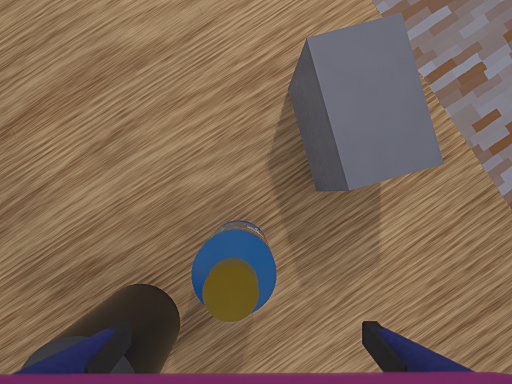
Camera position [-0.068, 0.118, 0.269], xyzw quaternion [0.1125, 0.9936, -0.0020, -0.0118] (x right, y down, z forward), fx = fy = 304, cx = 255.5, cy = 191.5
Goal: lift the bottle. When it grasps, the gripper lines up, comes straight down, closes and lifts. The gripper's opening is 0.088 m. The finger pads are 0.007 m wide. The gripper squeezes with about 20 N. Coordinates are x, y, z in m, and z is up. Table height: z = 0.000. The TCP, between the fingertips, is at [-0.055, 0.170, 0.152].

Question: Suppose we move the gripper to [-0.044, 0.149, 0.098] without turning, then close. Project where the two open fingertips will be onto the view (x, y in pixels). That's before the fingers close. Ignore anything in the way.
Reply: [141, 256] and [298, 256]

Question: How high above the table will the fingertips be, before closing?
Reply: 0.098 m

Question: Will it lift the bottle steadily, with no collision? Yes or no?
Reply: No

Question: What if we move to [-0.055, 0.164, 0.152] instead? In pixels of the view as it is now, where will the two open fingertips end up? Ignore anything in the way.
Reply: [128, 317] and [358, 317]

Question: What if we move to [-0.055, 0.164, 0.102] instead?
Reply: [165, 280] and [325, 280]
